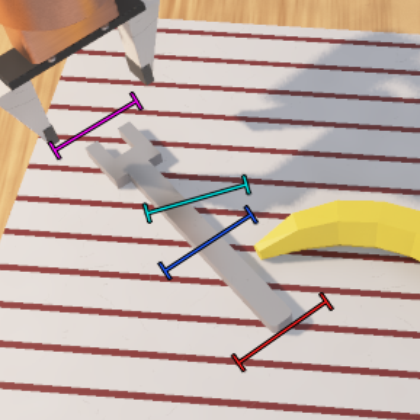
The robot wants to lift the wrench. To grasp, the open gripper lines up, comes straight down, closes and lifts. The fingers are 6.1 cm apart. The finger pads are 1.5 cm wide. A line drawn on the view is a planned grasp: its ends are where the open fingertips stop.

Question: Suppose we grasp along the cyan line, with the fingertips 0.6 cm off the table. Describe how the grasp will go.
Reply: It's held firmly, and lifts cleanly.
